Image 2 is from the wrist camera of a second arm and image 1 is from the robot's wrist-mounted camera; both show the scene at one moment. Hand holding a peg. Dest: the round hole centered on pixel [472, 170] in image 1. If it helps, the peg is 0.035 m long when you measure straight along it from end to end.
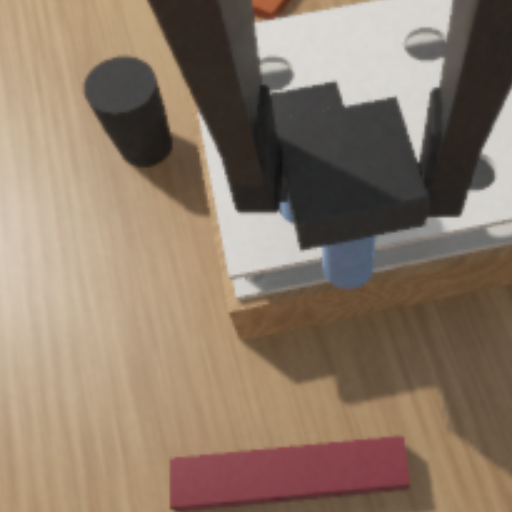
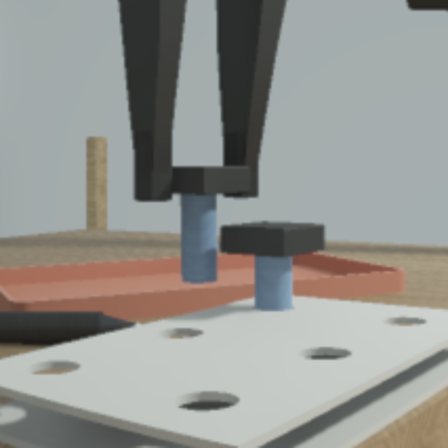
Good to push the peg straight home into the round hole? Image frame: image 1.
No. Move the peg 25.3 mm right and 36.9 mm away from the camera. Then guide it straight in.
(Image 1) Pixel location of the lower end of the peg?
[348, 266]
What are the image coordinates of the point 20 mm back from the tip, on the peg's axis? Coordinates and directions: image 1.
[348, 211]
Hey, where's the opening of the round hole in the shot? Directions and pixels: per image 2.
[180, 333]
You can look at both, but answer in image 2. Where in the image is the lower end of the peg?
[199, 280]
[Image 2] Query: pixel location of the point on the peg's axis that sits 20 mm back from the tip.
[198, 216]
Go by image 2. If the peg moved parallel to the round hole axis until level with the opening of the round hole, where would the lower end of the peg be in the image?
[200, 303]
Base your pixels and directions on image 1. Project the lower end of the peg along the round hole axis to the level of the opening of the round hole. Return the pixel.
[347, 282]
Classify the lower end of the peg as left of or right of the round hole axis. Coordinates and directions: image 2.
Right
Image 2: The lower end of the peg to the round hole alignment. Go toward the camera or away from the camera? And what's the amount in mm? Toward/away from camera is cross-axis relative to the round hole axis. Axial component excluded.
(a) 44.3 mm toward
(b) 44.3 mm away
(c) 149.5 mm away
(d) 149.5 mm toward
a
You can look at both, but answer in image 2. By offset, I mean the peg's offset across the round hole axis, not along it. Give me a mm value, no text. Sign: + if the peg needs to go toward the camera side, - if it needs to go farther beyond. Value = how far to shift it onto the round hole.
44.3
